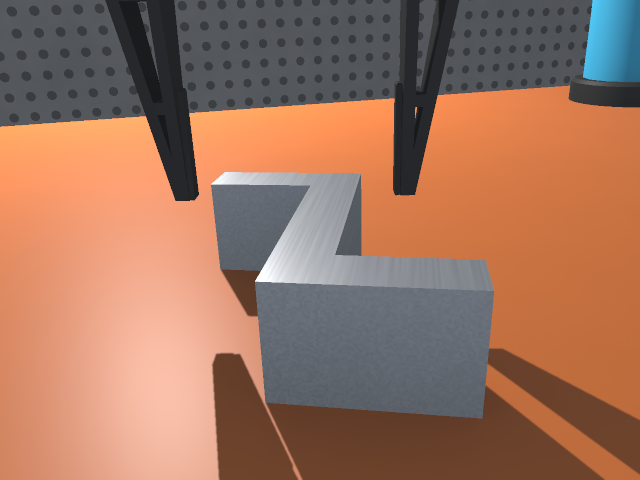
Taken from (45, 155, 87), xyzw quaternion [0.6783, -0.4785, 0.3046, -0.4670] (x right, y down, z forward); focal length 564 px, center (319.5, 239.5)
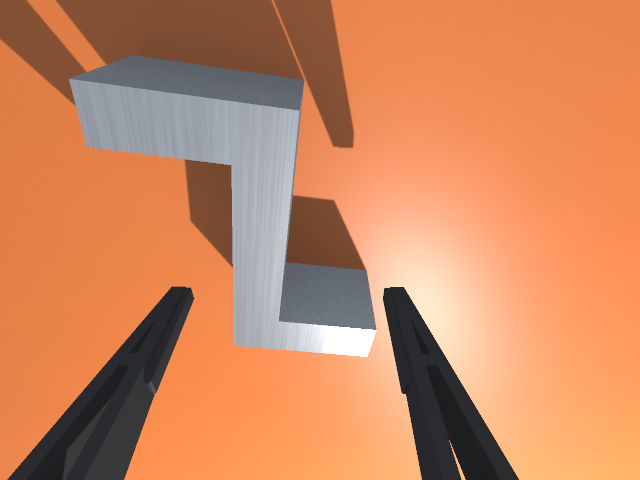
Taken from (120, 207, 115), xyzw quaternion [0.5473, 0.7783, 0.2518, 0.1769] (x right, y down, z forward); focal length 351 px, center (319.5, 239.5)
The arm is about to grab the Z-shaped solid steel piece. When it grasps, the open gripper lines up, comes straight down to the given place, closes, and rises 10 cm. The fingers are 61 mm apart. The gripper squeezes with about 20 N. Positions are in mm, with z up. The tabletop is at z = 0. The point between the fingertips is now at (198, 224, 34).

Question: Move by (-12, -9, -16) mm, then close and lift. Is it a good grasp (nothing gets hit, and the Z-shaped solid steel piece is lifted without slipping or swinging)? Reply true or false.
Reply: true

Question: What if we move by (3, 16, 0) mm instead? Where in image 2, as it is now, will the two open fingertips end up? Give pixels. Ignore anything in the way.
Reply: (239, 310) and (422, 310)
